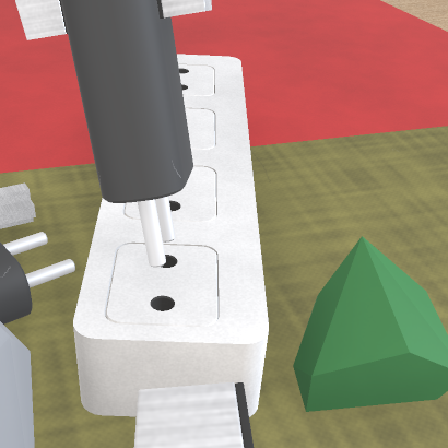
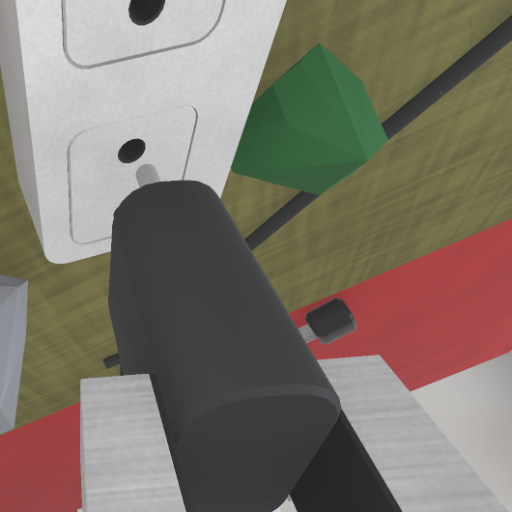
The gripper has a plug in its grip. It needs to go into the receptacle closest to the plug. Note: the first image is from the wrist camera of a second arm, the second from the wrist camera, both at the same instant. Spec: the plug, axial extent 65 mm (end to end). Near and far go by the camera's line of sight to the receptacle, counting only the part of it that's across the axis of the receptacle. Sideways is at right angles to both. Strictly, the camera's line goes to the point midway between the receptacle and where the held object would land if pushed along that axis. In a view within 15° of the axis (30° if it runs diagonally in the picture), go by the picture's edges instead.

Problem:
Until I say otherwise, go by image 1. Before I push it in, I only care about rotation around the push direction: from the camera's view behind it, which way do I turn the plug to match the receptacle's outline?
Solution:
Counterclockwise
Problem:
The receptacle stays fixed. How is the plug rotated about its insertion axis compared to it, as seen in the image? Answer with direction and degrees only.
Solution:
clockwise 4 degrees
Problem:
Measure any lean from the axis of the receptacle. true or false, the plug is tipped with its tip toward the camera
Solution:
true
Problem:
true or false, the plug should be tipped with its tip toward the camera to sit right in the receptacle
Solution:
false
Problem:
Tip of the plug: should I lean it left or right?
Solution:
Left.
